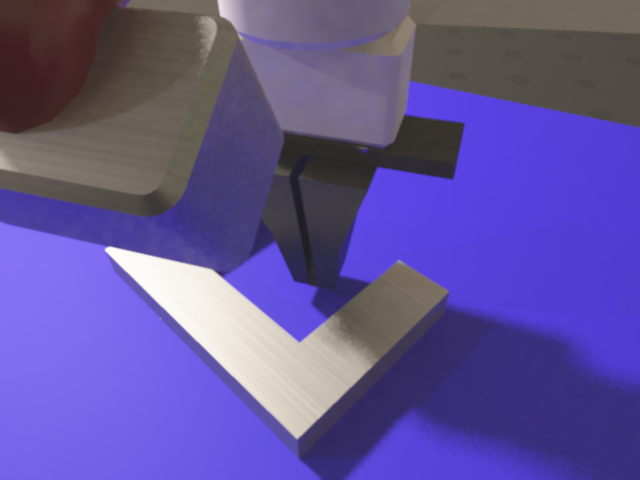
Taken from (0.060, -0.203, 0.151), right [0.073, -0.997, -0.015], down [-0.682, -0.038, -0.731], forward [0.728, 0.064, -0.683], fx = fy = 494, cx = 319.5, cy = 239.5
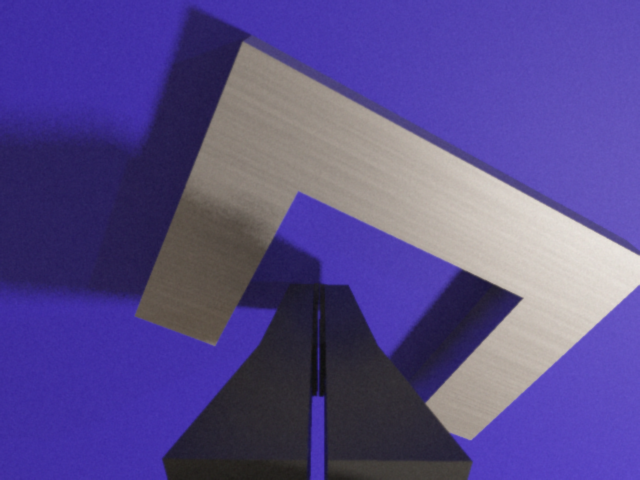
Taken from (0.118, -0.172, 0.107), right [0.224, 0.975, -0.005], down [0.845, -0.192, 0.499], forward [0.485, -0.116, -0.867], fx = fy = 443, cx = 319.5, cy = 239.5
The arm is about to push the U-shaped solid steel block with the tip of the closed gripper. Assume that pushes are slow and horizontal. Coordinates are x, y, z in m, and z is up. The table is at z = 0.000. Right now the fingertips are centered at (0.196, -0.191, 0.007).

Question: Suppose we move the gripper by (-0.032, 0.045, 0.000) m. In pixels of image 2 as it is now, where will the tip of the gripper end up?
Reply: (471, 173)

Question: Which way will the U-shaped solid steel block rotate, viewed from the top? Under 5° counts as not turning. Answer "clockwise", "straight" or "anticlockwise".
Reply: clockwise
